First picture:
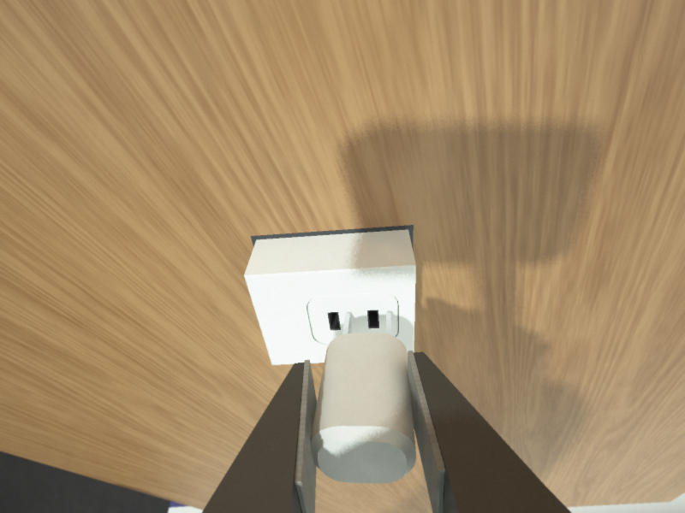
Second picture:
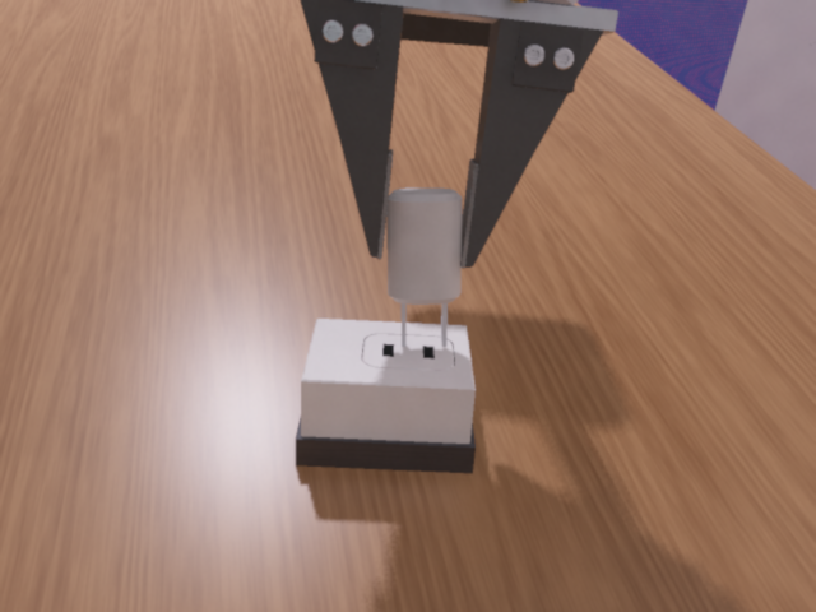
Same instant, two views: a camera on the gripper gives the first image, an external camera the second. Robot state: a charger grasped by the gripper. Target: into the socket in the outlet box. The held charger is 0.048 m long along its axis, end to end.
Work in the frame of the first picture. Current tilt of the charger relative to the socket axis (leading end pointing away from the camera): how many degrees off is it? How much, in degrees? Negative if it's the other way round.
8

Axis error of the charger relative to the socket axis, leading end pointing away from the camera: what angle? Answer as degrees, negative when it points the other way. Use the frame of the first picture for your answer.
8

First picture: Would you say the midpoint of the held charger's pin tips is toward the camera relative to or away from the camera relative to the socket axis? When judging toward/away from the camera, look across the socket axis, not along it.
toward

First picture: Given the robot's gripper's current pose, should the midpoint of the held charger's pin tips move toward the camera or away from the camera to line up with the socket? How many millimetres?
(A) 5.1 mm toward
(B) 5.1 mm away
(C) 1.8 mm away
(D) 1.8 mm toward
C

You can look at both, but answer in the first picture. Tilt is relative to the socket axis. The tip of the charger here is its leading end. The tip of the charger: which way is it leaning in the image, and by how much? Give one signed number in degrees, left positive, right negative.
-4°

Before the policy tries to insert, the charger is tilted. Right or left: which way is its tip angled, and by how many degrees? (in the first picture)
Right, 4 degrees

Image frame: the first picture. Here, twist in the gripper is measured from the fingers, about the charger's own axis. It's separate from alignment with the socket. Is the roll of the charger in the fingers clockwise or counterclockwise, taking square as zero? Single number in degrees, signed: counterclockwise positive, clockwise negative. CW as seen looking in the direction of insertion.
0
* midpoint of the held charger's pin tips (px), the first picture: [368, 320]
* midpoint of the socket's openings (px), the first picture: [353, 320]
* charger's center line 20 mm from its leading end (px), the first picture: [366, 365]
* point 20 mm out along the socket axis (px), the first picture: [354, 371]
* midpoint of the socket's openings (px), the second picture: [408, 351]
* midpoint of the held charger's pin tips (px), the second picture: [423, 344]
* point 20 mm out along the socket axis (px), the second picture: [411, 293]
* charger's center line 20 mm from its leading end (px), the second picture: [424, 282]
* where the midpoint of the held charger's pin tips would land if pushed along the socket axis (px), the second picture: [423, 349]
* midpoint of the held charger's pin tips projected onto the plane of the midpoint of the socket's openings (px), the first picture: [368, 316]
